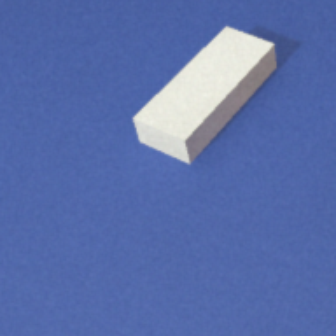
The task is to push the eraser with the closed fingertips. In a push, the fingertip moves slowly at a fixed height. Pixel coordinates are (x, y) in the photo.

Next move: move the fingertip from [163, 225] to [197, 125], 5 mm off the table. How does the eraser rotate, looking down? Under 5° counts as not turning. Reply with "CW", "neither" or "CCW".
neither
